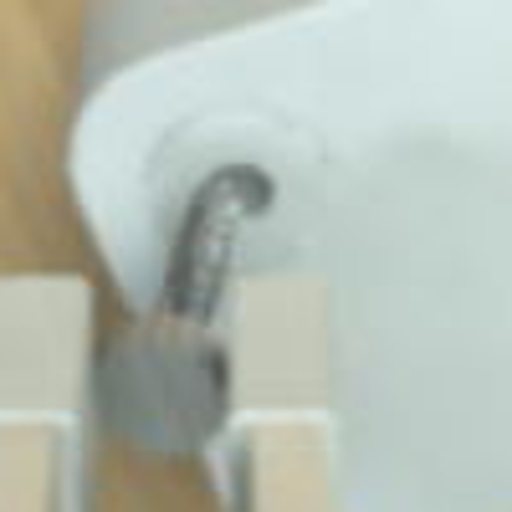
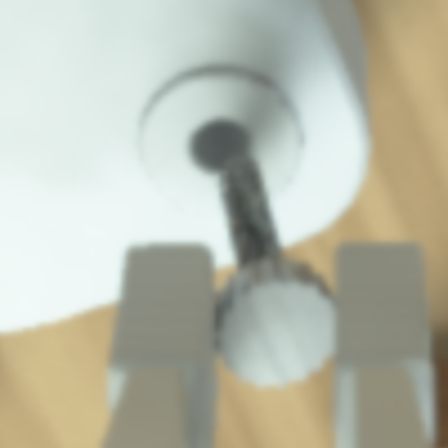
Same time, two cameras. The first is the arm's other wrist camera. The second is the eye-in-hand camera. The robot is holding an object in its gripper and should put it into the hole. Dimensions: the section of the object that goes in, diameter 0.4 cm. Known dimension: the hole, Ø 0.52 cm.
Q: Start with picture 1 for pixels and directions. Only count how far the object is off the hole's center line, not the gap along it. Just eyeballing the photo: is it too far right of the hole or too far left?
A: It's too far left.
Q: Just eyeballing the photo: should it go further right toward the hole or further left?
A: It should go further right.
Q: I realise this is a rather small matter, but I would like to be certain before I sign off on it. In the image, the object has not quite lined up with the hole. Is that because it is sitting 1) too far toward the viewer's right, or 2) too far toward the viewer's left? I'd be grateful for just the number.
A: 2
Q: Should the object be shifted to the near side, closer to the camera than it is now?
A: No
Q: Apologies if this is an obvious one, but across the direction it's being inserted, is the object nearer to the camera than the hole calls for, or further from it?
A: nearer
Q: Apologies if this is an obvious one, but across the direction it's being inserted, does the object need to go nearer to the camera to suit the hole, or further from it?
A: further
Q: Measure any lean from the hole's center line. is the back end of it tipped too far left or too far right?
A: left
